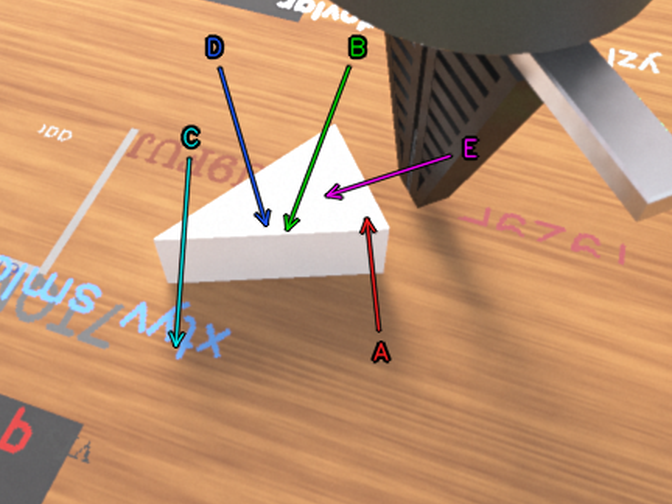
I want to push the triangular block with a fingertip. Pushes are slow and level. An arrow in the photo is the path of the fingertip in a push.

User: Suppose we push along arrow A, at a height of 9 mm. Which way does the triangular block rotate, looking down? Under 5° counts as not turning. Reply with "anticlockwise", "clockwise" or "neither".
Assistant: anticlockwise
